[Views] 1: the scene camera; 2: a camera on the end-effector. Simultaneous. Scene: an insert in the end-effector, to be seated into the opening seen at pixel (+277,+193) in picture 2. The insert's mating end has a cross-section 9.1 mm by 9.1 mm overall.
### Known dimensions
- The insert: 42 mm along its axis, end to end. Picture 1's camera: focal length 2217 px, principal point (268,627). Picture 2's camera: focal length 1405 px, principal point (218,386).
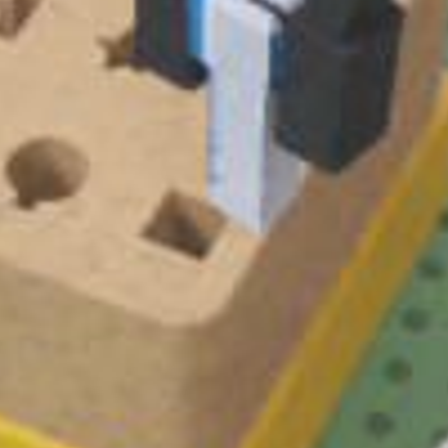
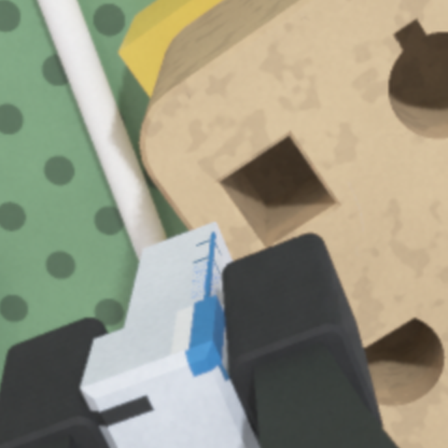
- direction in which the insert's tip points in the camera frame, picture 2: [0.03, -0.42, 0.91]
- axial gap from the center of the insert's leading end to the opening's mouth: 11.7 mm
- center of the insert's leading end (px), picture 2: (194,269)
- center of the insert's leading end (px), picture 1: (254,199)
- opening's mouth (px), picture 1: (187,222)

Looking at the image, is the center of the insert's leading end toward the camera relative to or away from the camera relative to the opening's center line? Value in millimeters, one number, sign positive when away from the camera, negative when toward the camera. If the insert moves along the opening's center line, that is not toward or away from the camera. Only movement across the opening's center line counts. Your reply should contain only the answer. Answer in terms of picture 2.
6.0
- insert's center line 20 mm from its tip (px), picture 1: (257,99)
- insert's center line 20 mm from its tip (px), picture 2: (185,335)

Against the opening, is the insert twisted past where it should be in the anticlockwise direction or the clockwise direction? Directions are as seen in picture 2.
clockwise

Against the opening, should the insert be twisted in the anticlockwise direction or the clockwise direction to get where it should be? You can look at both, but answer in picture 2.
anticlockwise
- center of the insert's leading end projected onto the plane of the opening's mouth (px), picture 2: (198,236)
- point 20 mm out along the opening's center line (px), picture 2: (279,247)
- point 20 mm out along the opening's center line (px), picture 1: (186,128)
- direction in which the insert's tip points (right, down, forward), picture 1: [-0.02, 0.50, 0.87]
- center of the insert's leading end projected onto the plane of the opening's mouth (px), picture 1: (253,253)
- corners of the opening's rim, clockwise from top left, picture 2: (218,183), (289,135), (336,204), (266,249)

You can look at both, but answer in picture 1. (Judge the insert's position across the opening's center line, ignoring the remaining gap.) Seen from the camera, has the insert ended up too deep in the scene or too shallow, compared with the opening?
Too shallow

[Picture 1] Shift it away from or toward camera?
Away

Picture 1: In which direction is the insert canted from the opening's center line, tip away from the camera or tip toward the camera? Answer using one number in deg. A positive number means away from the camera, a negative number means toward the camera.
0
